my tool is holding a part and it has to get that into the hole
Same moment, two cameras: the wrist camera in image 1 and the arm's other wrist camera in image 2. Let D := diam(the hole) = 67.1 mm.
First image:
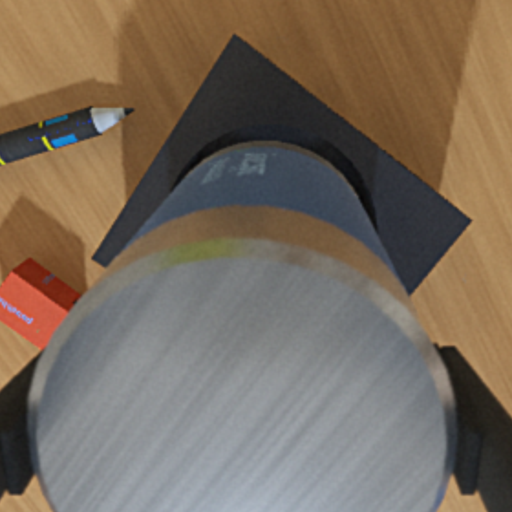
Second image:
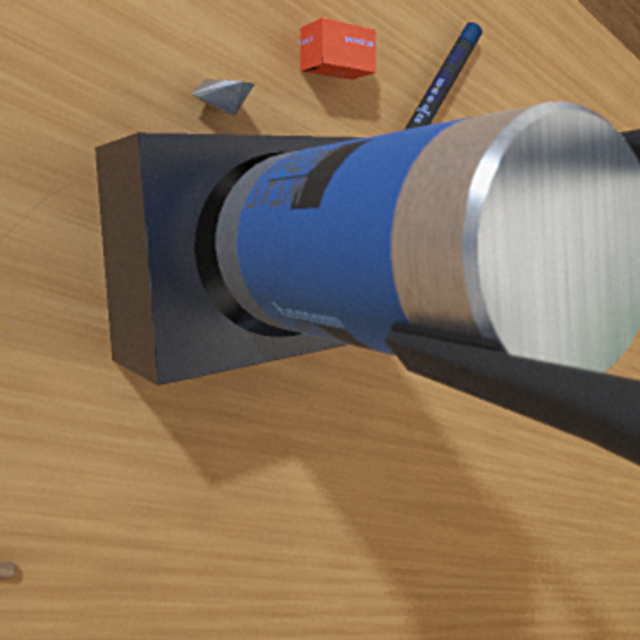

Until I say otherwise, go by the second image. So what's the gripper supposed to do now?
It's lined up and straight, so push it straight in.
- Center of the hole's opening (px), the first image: [270, 236]
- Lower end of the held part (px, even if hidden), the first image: [265, 246]
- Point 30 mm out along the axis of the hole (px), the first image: [267, 260]
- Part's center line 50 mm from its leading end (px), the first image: [260, 296]
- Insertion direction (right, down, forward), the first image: [0.00, -0.38, 0.92]
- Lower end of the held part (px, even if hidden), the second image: [301, 240]
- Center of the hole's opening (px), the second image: [288, 244]
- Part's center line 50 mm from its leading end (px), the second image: [381, 242]
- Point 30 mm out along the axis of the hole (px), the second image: [330, 246]
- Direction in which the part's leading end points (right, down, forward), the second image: [-0.65, 0.00, 0.76]
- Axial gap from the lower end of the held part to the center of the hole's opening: 9.5 mm
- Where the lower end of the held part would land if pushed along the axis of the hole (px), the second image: [288, 240]
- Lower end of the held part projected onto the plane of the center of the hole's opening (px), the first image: [266, 239]
